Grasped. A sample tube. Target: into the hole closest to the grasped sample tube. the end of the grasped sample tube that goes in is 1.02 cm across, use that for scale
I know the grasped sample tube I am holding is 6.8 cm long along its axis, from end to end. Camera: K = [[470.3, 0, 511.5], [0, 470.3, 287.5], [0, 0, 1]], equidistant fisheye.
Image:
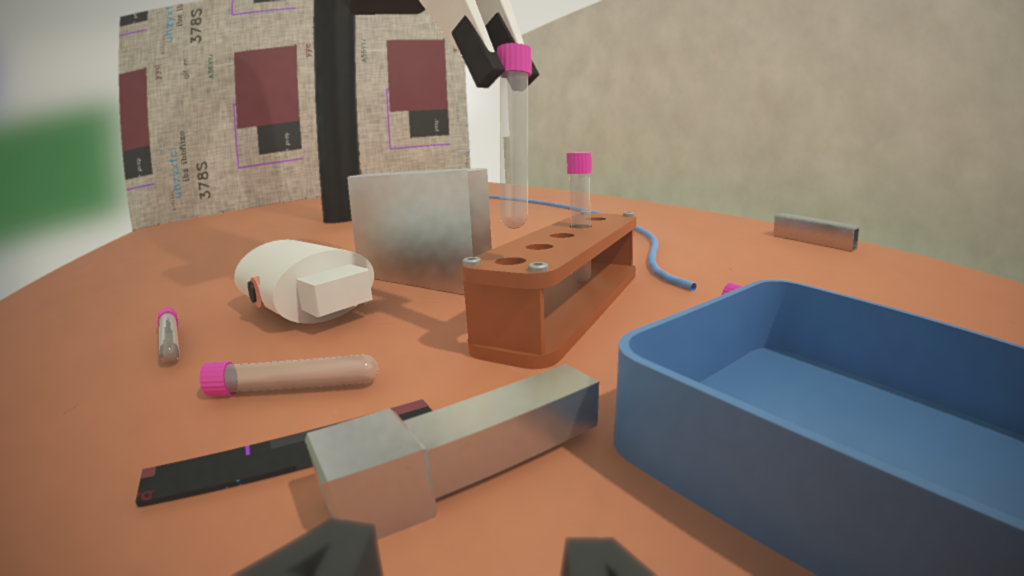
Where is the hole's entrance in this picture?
(510, 261)

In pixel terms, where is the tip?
(513, 228)

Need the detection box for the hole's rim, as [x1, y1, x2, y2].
[494, 257, 526, 265]

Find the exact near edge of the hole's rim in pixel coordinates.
(510, 264)

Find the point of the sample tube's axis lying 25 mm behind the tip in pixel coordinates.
(513, 160)

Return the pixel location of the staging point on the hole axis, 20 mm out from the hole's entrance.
(507, 207)

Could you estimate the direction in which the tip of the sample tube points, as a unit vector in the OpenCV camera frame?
[0.00, 0.98, 0.18]

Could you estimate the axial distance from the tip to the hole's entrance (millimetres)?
12.1

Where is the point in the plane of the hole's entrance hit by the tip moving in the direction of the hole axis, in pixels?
(515, 260)

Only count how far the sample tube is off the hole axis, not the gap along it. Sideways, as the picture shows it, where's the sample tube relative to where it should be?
Too far right

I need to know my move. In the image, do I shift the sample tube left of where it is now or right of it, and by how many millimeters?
Left of it, 1.8 mm

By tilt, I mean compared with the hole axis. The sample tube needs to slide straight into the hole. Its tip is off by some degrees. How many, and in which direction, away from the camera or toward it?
7 degrees, toward the camera.

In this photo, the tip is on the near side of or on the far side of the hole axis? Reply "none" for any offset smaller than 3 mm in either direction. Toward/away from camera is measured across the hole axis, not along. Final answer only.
none

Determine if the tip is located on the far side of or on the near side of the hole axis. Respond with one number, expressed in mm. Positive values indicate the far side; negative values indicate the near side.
0.3

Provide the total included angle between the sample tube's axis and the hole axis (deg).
7
